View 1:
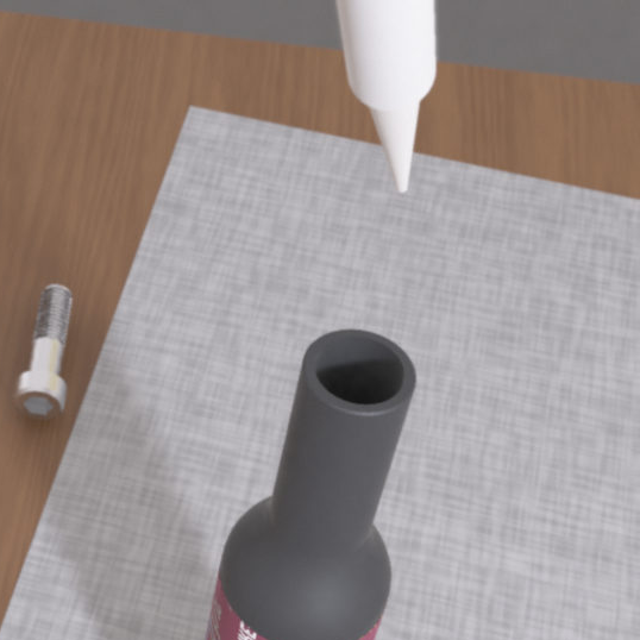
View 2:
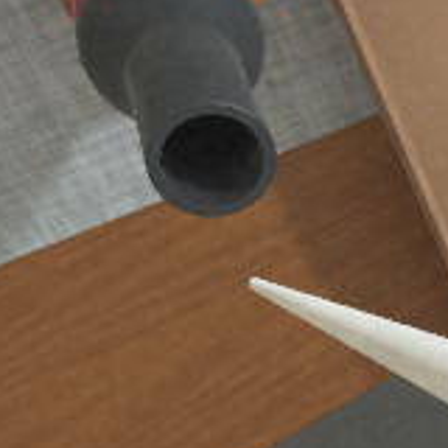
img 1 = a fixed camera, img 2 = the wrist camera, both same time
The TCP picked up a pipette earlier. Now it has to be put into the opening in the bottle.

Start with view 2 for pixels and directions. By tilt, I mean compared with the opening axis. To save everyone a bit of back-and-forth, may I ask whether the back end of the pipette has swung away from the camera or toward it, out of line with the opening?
Away
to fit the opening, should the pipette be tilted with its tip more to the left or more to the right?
right
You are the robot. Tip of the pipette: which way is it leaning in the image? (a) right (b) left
b
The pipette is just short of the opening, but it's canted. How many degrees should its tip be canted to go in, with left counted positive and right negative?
-30°
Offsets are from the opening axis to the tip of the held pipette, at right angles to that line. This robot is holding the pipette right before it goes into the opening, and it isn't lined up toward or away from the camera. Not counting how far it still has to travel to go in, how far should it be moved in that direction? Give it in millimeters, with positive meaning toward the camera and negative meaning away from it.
+1 mm
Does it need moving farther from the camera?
No.
